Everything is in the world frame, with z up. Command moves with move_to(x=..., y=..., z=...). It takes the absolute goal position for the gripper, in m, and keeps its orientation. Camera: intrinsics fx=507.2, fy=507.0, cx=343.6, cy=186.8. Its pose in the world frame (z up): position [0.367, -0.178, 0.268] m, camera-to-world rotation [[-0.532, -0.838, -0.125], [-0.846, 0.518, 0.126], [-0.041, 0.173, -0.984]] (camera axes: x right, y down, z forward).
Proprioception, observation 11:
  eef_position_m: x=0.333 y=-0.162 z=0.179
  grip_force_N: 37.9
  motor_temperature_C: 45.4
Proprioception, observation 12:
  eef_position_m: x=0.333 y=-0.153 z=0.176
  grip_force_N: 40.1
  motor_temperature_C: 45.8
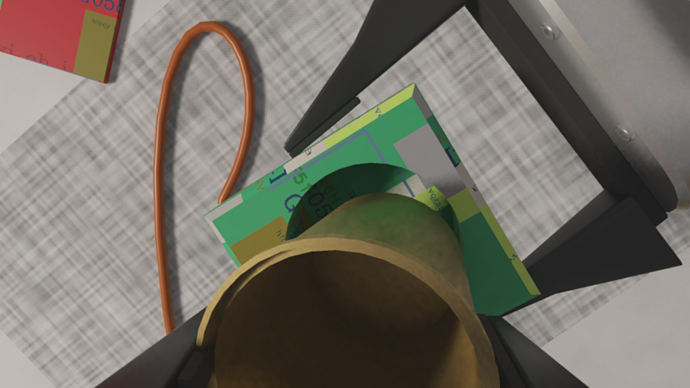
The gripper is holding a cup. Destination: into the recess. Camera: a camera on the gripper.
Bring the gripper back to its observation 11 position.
move_to(x=0.333, y=-0.162, z=0.179)
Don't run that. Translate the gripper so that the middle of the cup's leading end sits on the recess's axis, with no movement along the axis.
move_to(x=0.337, y=-0.152, z=0.176)
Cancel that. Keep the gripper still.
move_to(x=0.333, y=-0.153, z=0.176)
